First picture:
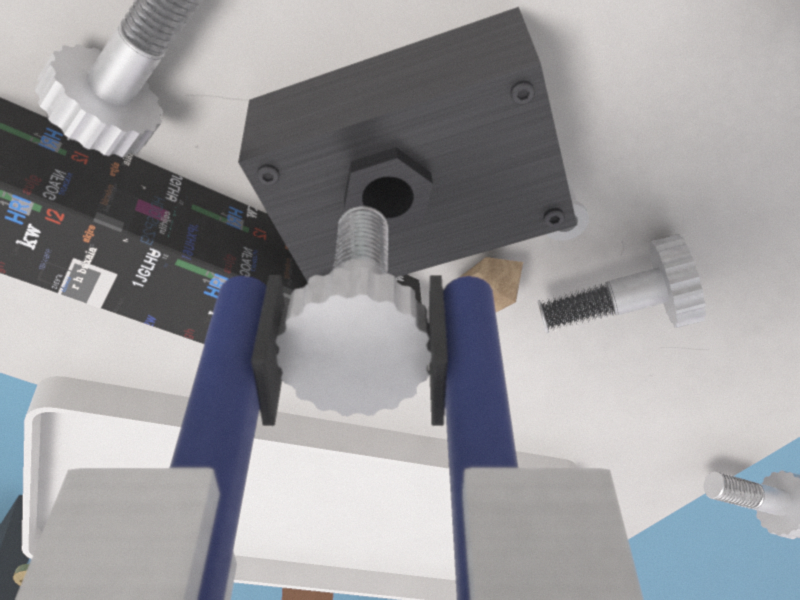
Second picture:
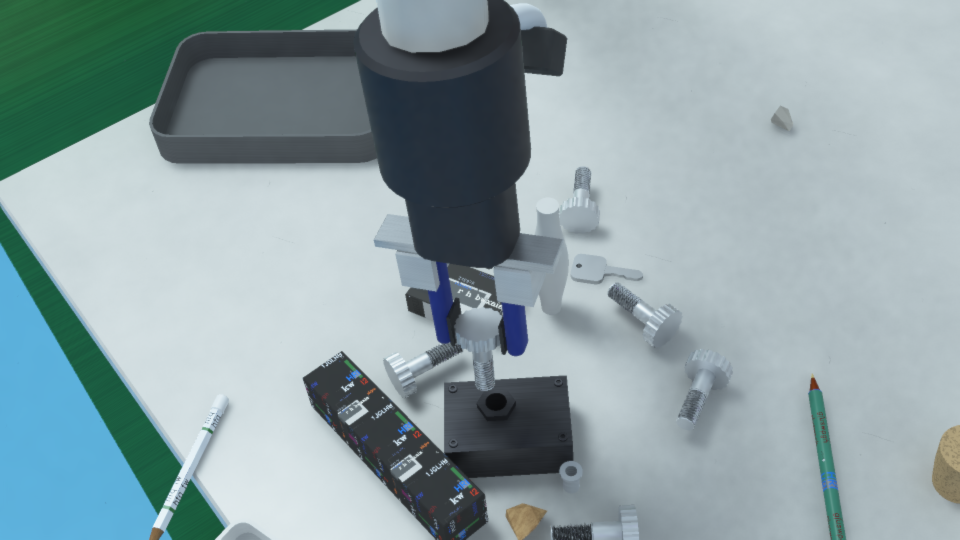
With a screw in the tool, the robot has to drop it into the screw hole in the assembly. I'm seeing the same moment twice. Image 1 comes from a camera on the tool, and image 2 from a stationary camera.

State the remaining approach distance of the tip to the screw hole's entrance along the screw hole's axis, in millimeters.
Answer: 13.5 mm

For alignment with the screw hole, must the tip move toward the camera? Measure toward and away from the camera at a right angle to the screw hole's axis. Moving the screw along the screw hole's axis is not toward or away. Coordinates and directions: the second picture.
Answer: Yes

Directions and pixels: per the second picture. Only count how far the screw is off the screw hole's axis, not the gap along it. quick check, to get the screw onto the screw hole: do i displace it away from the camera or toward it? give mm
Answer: toward the camera, 3.9 mm

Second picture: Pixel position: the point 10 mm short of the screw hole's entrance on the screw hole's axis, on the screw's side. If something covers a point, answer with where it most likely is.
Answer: (495, 392)

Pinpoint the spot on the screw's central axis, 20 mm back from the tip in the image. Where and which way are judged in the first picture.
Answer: (359, 274)

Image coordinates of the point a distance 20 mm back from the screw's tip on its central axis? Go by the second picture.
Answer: (482, 360)

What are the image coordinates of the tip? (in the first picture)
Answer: (363, 227)

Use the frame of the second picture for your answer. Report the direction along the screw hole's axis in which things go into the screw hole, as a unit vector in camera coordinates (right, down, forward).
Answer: [0.07, 0.65, 0.75]

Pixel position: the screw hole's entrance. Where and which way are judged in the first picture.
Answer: (387, 197)

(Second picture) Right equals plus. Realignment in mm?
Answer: 5.2 mm

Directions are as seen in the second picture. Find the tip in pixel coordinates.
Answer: (485, 384)

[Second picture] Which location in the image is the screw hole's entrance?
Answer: (496, 401)

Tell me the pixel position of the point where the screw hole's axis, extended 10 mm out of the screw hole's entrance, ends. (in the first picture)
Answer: (389, 222)

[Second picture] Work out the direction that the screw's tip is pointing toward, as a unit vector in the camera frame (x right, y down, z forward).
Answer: [0.07, 0.77, 0.64]

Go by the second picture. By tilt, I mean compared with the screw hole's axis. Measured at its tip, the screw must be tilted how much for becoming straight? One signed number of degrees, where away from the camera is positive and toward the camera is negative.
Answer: +9.4°

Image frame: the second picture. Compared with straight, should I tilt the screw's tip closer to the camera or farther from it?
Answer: Farther from the camera.

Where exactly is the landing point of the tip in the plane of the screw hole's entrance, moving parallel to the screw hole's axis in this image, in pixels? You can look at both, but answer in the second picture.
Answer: (486, 397)

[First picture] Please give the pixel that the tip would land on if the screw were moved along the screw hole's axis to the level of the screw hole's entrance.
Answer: (362, 193)

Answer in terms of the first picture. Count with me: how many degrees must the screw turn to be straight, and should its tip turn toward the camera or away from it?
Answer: 9.0 degrees, toward the camera.

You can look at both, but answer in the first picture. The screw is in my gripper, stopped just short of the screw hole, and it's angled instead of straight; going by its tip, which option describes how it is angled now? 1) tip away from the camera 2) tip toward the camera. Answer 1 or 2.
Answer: 1
